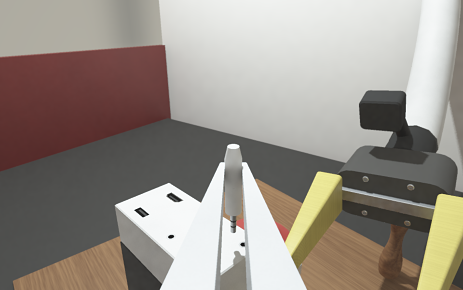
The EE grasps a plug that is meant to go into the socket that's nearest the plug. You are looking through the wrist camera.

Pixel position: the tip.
(233, 232)
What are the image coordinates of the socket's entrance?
(243, 244)
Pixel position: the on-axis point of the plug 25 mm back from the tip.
(233, 193)
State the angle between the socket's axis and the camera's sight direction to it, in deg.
49.8 deg
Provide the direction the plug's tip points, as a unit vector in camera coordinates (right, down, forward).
[0.00, 0.93, 0.37]
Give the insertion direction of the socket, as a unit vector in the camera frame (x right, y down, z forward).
[0.00, 0.93, 0.37]
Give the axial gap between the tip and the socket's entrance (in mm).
10.2 mm
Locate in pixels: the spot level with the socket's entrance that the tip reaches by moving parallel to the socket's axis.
(233, 246)
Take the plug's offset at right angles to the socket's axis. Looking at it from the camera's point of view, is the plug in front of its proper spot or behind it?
front
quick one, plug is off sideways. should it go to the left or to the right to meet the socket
to the right
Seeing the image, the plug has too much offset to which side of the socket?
The left
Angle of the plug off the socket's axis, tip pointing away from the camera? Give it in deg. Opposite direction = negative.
0.0
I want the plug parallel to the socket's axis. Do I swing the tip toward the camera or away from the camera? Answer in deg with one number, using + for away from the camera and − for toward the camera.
0.0
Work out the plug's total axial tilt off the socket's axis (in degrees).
0.1 deg
